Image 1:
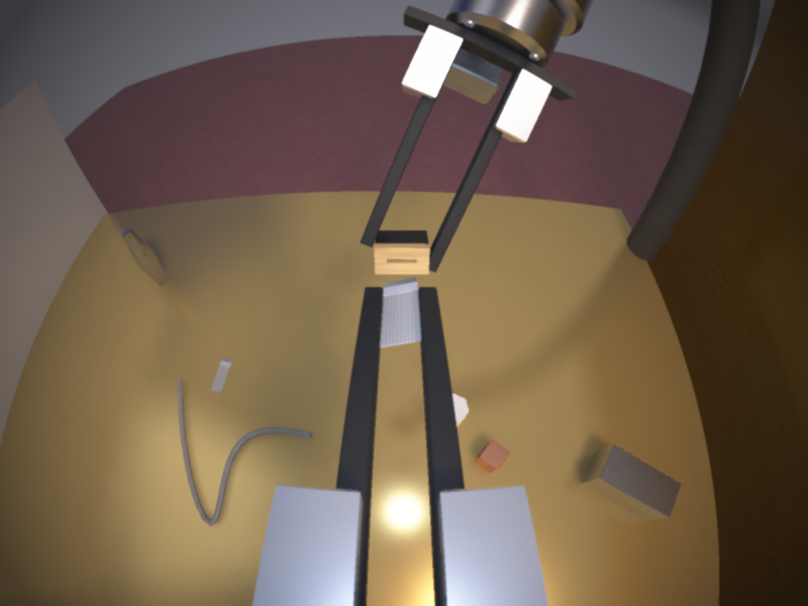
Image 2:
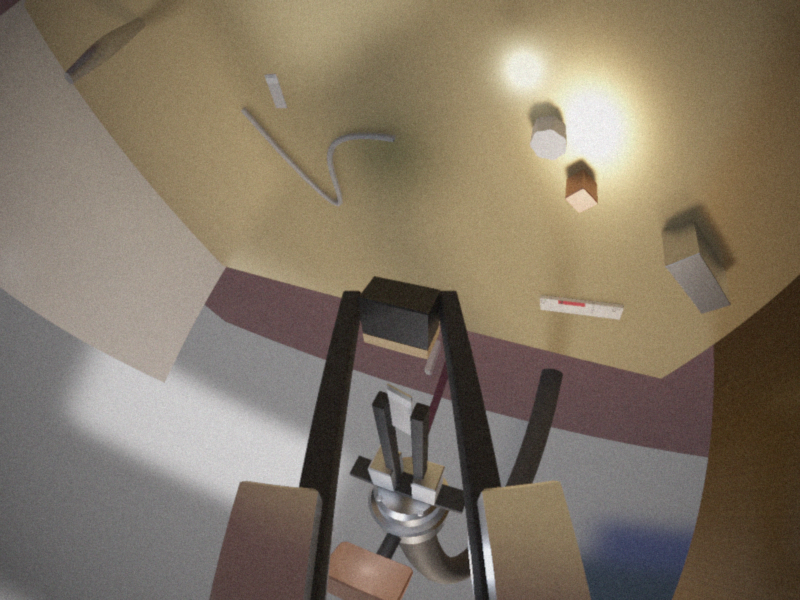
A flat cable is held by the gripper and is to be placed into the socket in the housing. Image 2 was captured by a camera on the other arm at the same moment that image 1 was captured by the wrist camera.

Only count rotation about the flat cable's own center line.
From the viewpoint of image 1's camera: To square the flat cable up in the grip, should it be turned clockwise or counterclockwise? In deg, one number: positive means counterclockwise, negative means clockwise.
-13

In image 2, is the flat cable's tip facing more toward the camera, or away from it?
toward

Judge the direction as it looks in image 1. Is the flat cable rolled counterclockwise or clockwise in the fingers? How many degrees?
counterclockwise, 13°
